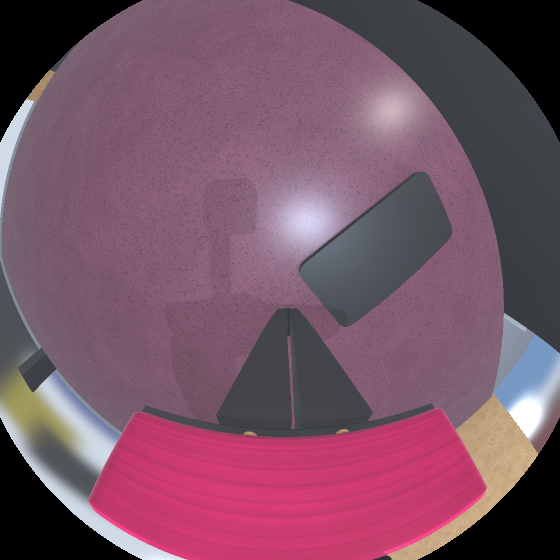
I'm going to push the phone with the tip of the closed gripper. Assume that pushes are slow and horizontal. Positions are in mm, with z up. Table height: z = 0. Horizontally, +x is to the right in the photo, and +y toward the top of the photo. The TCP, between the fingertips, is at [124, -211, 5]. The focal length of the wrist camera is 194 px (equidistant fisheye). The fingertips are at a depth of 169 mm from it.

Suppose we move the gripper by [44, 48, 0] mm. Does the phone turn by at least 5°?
Yes
